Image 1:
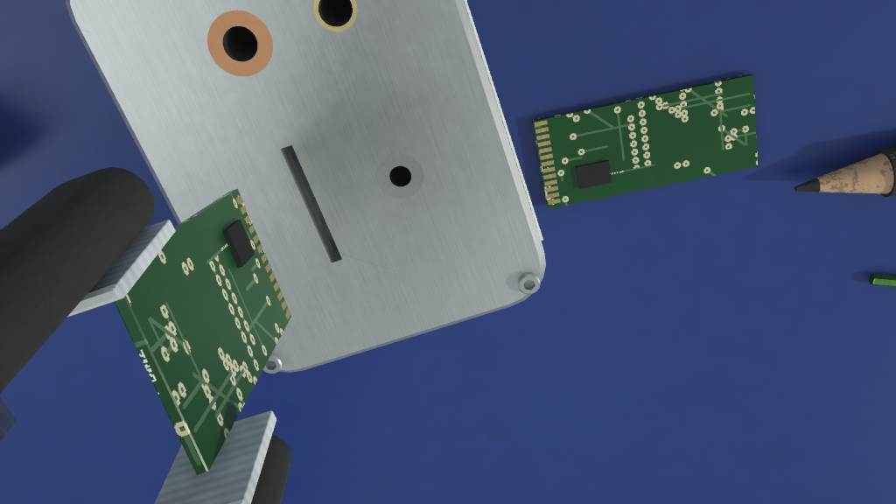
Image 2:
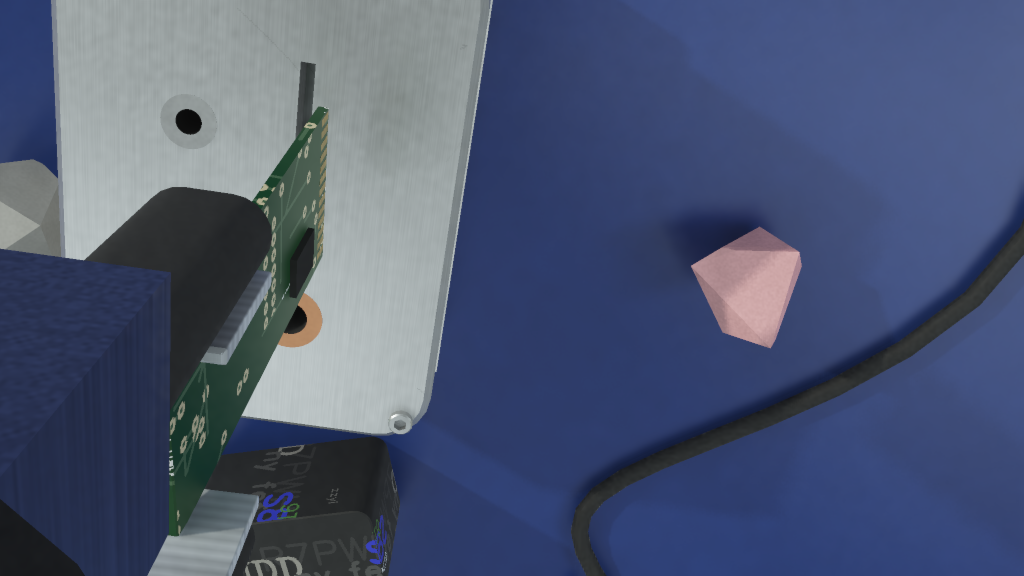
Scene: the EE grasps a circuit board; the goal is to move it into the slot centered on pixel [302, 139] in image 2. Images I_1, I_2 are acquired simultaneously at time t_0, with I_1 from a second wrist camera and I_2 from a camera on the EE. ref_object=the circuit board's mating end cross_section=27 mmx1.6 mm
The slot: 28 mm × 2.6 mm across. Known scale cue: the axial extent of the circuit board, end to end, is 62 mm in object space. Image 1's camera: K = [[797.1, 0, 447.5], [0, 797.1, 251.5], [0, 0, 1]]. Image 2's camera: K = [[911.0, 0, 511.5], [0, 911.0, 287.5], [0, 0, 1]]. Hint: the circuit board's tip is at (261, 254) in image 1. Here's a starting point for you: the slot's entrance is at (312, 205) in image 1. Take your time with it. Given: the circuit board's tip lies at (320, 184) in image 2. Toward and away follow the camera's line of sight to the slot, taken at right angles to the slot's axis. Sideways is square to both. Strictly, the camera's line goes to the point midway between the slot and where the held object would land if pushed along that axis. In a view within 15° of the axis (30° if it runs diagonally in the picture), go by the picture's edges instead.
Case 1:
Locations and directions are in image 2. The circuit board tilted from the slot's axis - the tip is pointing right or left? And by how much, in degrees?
Right, 6 deg

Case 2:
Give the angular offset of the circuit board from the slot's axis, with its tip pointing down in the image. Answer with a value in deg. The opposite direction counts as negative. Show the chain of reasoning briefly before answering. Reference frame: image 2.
Tip at (320, 184)
50 mm back along its center line: (205, 382)
If it were straight, that would be at (237, 323)
The difference has a component of 63.5 px down in the image
At about 7.87 px/mm, that's 63.5 / 7.87 = 8.1 mm
Its tail end leans asin(8.1 / 50) = 9° that way, so its tip points up in the image
So: -9

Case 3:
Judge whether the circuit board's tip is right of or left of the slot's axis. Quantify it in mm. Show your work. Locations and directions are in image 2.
Tip at (320, 184), slot at (302, 139)
Gap along the axis ≈ 21.2 mm
Pushed straight in, it lands at (342, 148)
Its miss has a component of 39.0 px right
Scale that way ≈ 5.51 px/mm
Offset = 39.0 / 5.51 = 7.1 mm
So: Right, 7.1 mm

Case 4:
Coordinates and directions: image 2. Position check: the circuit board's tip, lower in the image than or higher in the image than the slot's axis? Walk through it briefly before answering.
Tip at (320, 184), slot at (302, 139)
Gap along the axis ≈ 21.2 mm
Pushed straight in, it lands at (342, 148)
Its miss has a component of 8.7 px down in the image
Scale that way ≈ 5.39 px/mm
Offset = 8.7 / 5.39 = 1.6 mm
So: Lower
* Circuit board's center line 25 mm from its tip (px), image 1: (230, 290)
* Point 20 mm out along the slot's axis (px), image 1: (297, 242)
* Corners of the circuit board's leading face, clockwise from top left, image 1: (229, 191), (237, 188), (291, 315), (284, 318)
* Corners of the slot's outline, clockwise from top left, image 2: (300, 61), (315, 63), (304, 213), (290, 211)
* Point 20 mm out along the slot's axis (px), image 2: (277, 172)
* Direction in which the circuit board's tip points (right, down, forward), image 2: [0.09, -0.55, 0.83]
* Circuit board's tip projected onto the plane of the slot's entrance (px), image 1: (280, 214)

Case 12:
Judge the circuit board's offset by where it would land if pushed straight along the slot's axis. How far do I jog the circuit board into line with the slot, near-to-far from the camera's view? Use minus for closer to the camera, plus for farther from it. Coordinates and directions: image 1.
-4.8 mm

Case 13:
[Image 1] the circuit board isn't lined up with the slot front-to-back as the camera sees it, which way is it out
back, away from the camera
